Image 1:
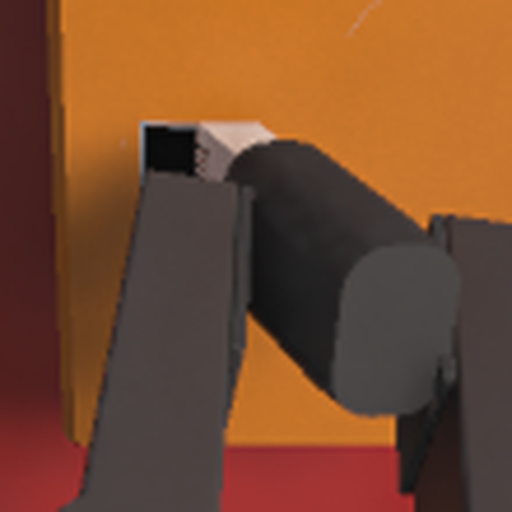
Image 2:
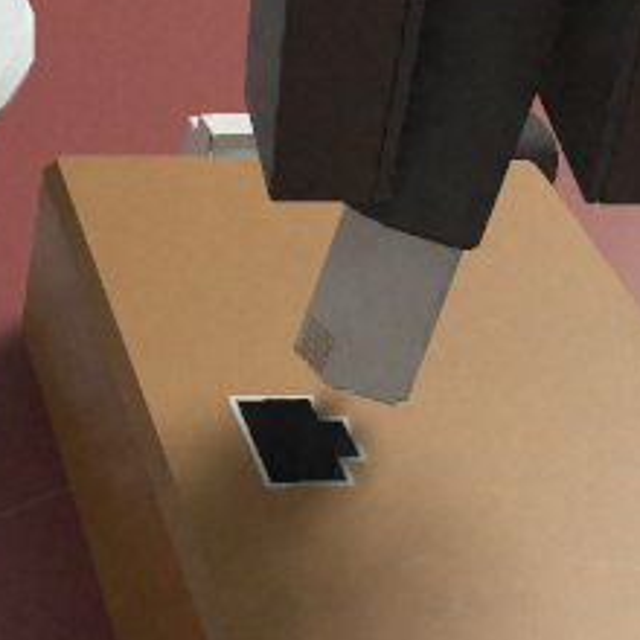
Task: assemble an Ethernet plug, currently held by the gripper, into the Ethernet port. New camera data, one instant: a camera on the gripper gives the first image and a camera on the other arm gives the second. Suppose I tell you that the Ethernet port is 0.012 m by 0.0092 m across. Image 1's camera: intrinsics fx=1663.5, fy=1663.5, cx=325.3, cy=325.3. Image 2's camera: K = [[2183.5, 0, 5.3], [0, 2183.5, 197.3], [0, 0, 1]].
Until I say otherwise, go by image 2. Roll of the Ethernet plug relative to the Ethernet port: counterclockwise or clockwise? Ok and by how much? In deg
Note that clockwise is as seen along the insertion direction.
6° clockwise
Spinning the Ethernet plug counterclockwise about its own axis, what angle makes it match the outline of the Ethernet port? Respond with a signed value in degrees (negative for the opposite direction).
6
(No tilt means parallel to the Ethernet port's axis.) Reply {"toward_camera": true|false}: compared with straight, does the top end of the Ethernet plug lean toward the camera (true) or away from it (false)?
{"toward_camera": false}
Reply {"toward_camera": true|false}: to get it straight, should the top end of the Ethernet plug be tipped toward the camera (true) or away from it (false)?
{"toward_camera": true}
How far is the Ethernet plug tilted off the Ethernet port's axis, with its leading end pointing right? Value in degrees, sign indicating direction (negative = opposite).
-8
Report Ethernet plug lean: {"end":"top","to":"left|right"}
{"end":"top","to":"right"}
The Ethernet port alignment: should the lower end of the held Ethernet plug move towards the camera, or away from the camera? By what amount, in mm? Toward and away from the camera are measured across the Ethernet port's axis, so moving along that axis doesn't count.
4.7 mm towards
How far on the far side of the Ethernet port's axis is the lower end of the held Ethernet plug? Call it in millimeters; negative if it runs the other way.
4.7
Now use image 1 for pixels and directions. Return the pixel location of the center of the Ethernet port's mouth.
(176, 172)
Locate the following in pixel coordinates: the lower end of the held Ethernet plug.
(223, 175)
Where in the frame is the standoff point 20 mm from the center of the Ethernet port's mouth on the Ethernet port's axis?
(179, 291)
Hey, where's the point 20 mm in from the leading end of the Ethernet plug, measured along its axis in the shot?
(290, 236)
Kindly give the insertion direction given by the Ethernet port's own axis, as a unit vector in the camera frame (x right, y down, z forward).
[-0.08, -0.66, 0.74]
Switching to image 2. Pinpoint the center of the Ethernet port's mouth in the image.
(290, 439)
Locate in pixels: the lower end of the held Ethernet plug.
(342, 378)
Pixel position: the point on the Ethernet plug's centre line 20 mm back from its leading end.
(419, 168)
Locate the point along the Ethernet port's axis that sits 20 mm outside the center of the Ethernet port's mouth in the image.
(331, 249)
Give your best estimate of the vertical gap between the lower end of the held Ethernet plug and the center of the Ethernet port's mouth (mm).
4.5
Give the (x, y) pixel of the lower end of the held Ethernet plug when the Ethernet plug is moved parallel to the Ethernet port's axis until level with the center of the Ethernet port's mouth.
(333, 418)
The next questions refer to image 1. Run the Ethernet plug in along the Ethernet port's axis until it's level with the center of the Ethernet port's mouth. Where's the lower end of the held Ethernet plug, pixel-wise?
(222, 150)
